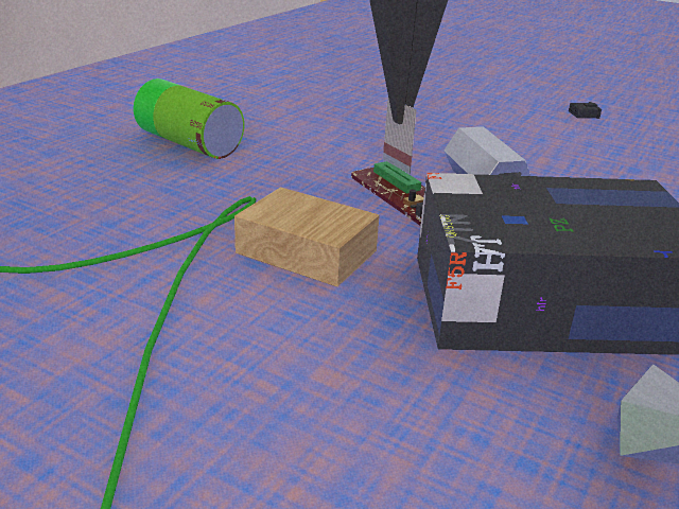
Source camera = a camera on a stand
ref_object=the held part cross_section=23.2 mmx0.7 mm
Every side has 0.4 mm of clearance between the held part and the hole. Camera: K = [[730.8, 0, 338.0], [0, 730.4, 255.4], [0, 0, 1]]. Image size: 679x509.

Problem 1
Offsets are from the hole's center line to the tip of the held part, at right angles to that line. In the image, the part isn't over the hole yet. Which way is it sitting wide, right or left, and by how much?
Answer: Left, 0.9 mm

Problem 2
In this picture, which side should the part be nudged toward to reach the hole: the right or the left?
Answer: It should be nudged toward the right.
